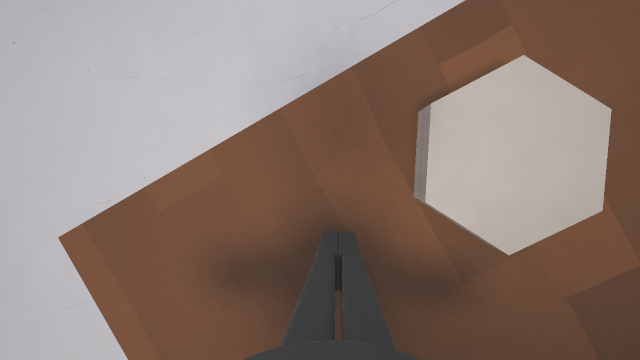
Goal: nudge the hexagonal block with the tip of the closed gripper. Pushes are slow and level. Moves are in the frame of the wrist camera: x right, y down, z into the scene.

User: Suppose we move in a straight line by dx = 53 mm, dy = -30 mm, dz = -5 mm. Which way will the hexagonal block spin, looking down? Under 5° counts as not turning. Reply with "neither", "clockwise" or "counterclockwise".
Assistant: neither
